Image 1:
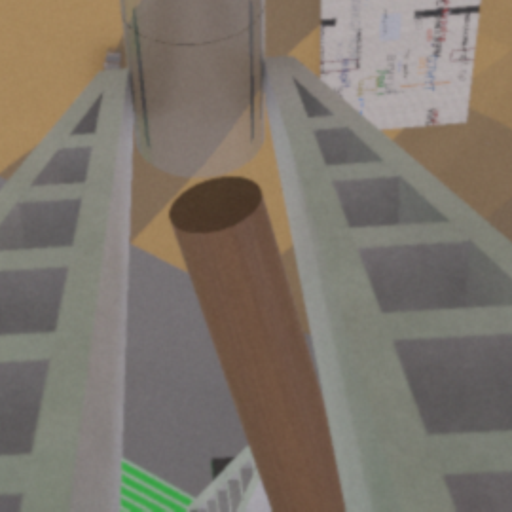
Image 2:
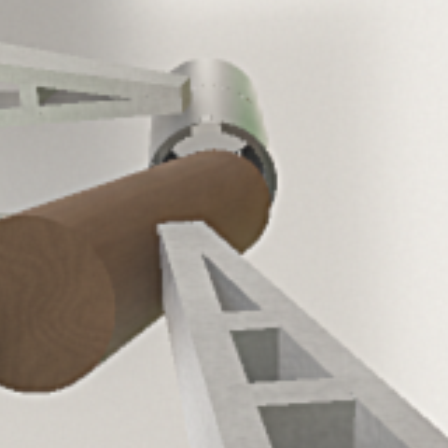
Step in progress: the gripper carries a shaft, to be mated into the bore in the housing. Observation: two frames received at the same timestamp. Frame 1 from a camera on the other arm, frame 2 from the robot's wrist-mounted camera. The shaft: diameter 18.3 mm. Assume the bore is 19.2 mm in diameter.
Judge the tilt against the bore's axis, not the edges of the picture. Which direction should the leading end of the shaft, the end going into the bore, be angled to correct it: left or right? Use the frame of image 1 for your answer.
right

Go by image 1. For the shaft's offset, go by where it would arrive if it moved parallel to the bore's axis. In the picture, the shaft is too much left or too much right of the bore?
Too much right

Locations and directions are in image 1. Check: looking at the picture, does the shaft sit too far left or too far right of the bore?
Too far right

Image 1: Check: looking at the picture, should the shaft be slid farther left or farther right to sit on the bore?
Farther left

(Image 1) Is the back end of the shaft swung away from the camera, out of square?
No

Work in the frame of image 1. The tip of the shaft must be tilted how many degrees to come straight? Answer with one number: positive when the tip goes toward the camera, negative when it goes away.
+12°

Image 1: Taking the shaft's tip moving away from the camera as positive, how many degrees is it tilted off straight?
12°
